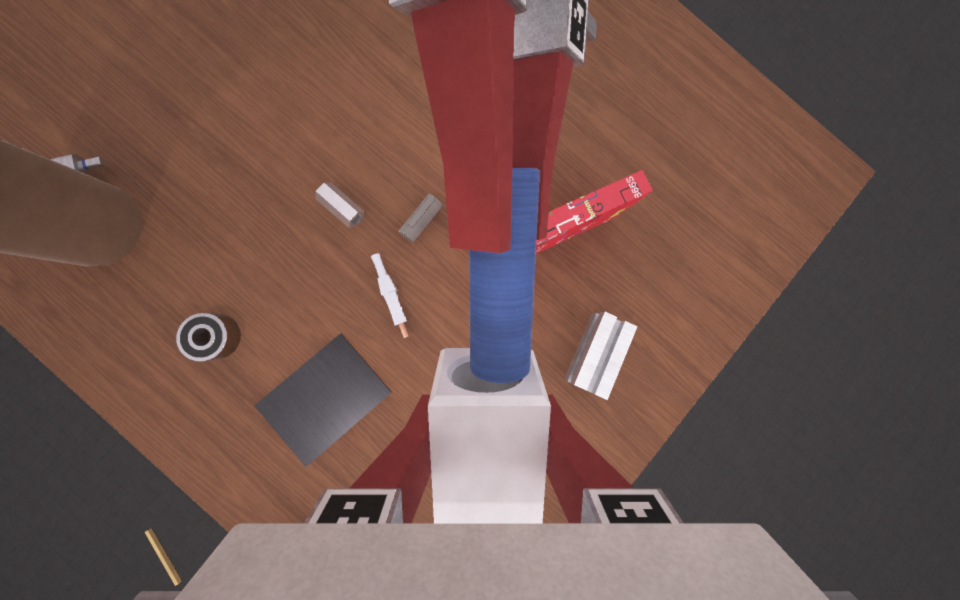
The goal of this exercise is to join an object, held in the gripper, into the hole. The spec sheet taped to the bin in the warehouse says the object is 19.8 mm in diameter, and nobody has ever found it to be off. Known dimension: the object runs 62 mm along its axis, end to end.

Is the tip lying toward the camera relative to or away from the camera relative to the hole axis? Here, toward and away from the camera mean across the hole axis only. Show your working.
Tip at [499, 367], hole at [485, 371]
Gap along the axis ≈ 1.0 mm
Pushed straight in, it lands at [499, 369]
Its miss has a component of 1.7 px away from the camera
Scale that way ≈ 1.5 px/mm
Offset = 1.7 / 1.5 = 1.1 mm
=> Away

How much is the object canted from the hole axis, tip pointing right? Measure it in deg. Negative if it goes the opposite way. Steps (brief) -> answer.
Tip at [499, 367]
30 mm back along its center line: [501, 279]
If it were straight, that would be at [501, 279]
The difference has a component of 0.0 px left
At about 3.28 px/mm, that's 0.0 / 3.28 = 0.0 mm
Its rear end leans asin(0.0 / 30) = 0° that way
=> 0

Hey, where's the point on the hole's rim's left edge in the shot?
[451, 370]

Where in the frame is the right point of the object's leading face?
[529, 367]

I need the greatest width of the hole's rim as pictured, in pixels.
68

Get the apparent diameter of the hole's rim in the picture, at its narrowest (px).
34

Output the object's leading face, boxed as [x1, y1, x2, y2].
[470, 353, 530, 382]

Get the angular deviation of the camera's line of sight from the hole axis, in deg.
61
